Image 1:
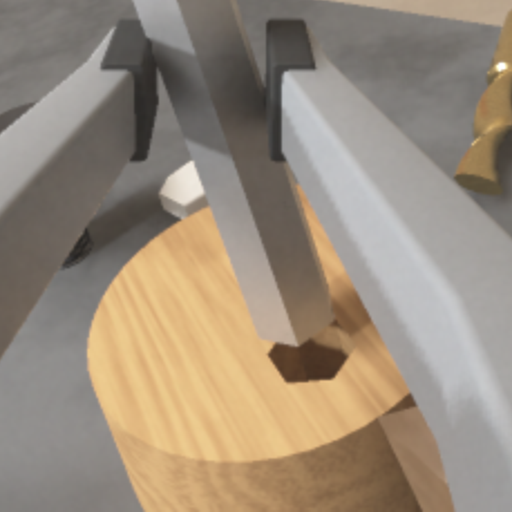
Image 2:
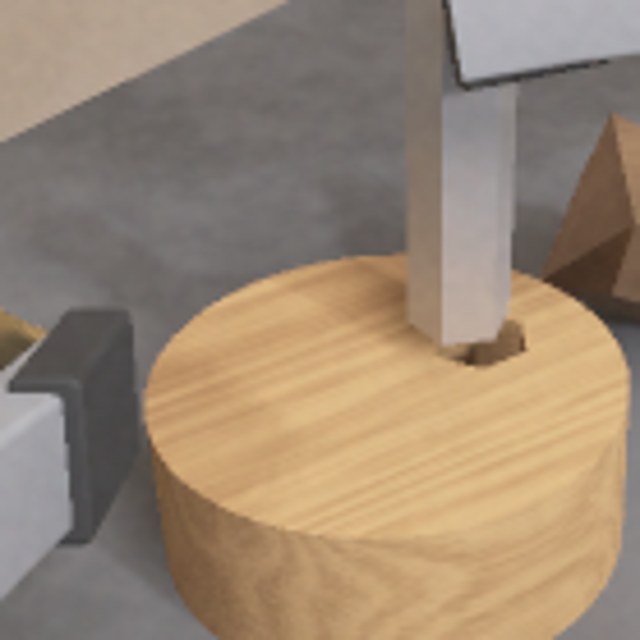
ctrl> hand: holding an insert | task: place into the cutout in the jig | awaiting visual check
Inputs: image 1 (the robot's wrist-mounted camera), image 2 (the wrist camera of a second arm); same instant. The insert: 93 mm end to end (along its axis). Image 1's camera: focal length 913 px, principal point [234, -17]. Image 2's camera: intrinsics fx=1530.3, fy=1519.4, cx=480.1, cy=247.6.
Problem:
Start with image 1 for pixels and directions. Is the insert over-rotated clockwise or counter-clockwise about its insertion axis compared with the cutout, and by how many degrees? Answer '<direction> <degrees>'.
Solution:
clockwise 23
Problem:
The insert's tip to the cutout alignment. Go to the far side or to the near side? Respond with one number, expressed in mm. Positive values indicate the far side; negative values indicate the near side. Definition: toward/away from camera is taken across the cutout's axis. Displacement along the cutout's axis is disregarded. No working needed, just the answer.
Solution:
-3.8
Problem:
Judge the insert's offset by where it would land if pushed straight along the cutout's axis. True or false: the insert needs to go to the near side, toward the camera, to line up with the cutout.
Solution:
True
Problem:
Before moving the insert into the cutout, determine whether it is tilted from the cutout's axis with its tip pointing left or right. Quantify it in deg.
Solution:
3 degrees right
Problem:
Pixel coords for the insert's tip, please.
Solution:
[294, 313]
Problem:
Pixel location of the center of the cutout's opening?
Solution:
[311, 349]
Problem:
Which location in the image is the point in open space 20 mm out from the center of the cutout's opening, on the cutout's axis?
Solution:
[288, 266]
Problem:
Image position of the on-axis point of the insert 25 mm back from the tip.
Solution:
[258, 209]
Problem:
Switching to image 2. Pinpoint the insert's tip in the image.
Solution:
[459, 316]
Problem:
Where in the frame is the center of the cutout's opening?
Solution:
[478, 339]
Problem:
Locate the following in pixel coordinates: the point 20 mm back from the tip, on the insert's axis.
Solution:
[460, 213]
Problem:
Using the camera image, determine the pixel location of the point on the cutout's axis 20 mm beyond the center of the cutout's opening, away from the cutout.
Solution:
[477, 237]
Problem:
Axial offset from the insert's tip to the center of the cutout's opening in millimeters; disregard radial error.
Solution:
6.2 mm
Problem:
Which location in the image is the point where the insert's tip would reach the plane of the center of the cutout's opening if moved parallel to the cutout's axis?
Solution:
[459, 347]
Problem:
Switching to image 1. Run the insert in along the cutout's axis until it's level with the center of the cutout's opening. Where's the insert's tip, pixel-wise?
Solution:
[301, 337]
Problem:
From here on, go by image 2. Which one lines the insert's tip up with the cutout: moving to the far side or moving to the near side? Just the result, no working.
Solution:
Far side
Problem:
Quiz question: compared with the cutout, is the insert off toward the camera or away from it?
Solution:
Toward it
